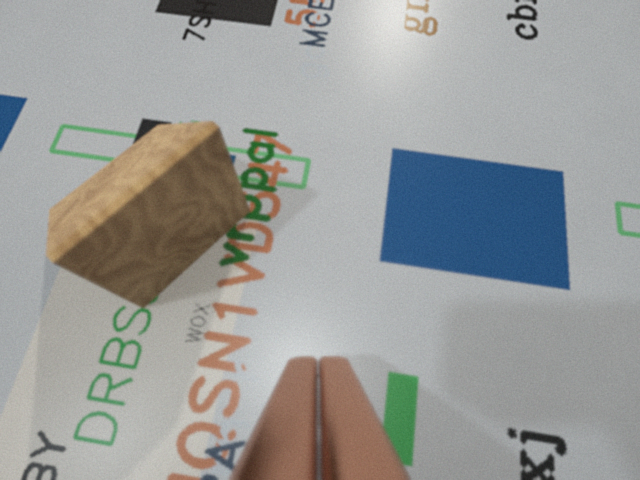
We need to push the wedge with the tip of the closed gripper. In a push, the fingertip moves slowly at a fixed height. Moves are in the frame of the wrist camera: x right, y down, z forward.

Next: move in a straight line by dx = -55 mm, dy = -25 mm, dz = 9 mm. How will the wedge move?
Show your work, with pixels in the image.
The push goes from [318, 365] to [79, 243].
In the image, it goes mostly left.
The center of mass is at [147, 203]. Projected to the push's height, it's at [143, 199].
The push's line passes below the center of mass.
Pushing left, below the center of mass, turns it clockwise.
Answer: It slides, and turns clockwise by about 40° (seen from above).
